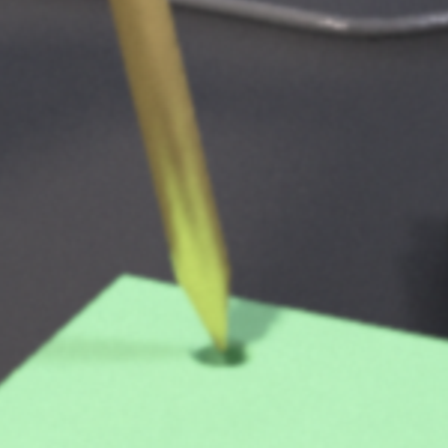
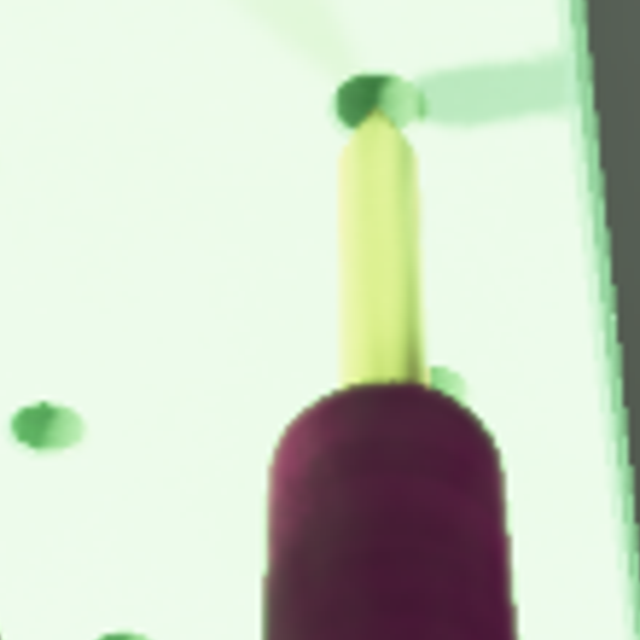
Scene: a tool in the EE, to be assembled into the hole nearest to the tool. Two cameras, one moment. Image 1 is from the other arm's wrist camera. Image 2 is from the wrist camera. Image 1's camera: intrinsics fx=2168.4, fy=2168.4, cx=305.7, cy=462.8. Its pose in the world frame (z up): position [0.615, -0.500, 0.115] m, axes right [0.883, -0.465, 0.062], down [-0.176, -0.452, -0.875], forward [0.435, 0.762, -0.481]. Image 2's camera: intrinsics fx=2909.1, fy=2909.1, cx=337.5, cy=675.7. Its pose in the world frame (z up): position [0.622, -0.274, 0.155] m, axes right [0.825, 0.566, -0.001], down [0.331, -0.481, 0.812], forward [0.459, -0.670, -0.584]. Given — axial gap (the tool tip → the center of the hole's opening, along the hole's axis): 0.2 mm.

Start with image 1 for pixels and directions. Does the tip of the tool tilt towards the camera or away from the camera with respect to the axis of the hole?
towards
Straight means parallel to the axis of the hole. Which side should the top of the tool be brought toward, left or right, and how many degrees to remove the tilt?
Right, 15°
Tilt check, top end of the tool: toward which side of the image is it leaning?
Left
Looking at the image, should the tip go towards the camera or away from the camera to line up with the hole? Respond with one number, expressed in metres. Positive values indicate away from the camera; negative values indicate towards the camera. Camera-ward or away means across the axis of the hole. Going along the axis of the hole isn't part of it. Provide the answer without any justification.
0.0000
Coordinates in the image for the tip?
(221, 349)
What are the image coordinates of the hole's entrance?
(221, 352)
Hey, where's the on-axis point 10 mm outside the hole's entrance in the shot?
(227, 235)
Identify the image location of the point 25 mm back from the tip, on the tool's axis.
(147, 39)
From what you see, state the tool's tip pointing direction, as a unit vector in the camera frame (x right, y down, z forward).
[0.21, 0.92, 0.34]
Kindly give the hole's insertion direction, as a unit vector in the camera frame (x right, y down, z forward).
[-0.06, 0.87, 0.48]
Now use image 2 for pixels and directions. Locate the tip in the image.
(377, 112)
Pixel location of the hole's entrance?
(376, 109)
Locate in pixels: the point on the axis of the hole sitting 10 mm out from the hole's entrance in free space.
(378, 245)
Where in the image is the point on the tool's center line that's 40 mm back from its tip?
(387, 528)
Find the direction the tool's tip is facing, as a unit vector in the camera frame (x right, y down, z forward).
[0.00, -0.60, 0.80]
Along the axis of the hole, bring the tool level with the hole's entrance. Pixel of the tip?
(376, 109)
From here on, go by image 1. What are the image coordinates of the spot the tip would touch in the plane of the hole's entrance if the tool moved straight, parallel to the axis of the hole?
(221, 352)
